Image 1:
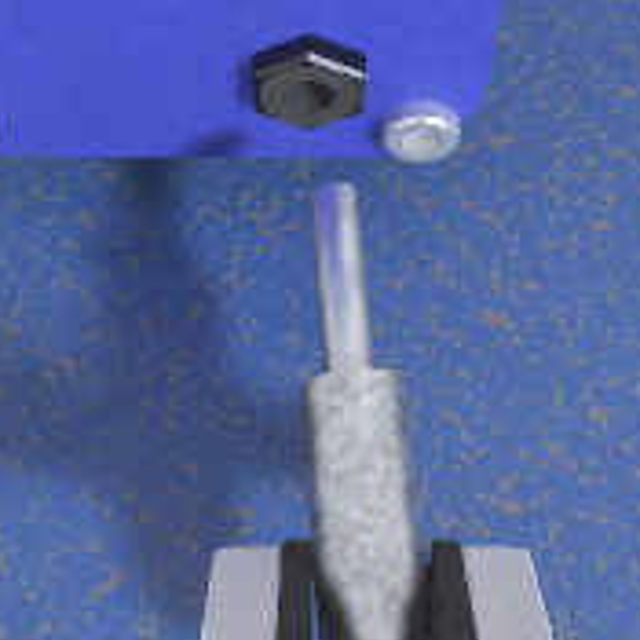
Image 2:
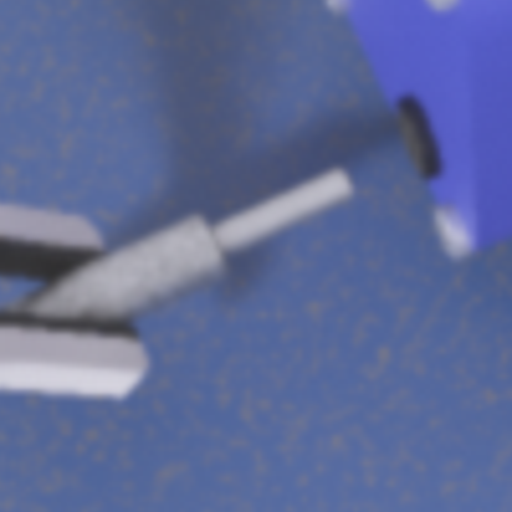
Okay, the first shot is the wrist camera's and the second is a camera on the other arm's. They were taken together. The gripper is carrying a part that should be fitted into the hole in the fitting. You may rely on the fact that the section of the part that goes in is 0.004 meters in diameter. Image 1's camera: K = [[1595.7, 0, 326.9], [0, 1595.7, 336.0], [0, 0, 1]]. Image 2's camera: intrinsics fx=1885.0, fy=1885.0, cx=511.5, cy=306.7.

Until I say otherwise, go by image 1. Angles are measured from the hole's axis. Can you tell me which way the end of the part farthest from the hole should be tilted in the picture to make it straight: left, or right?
Left

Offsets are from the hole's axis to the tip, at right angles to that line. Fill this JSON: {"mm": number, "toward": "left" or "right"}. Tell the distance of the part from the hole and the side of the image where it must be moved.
{"mm": 2, "toward": "left"}

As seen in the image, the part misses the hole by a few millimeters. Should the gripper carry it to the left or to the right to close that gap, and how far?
To the left, 2 mm

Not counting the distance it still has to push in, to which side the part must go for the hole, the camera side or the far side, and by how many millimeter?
To the camera side, 1 mm.
